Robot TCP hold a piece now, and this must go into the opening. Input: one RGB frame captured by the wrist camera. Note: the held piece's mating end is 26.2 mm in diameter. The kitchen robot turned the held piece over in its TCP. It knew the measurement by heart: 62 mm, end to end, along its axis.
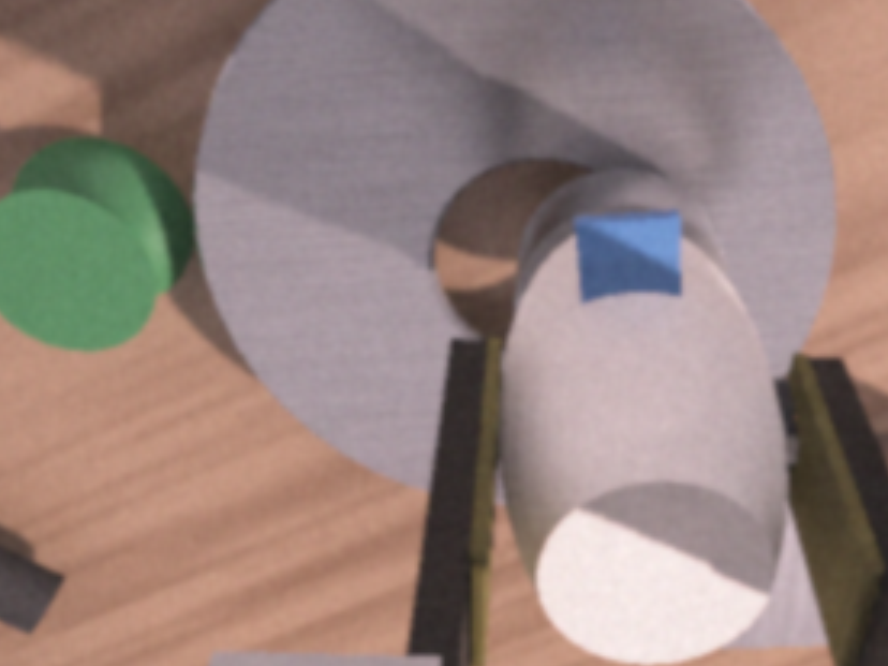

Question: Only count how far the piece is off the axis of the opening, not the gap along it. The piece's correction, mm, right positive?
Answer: -10.0 mm
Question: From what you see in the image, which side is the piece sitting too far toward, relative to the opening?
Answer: The right
